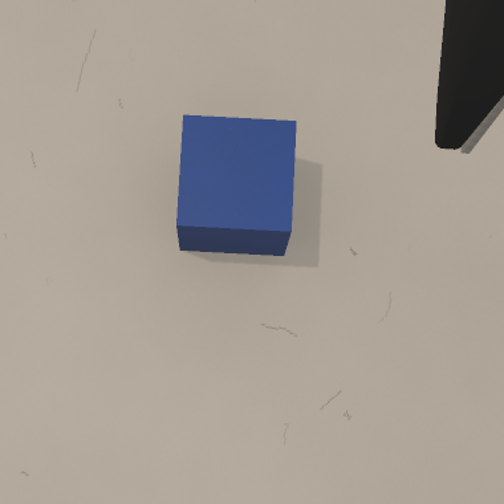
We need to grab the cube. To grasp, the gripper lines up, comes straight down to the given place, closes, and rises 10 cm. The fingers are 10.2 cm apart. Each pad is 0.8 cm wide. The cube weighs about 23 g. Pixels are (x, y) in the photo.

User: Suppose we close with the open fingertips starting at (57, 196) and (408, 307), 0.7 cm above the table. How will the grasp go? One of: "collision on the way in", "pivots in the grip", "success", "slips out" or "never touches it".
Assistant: slips out
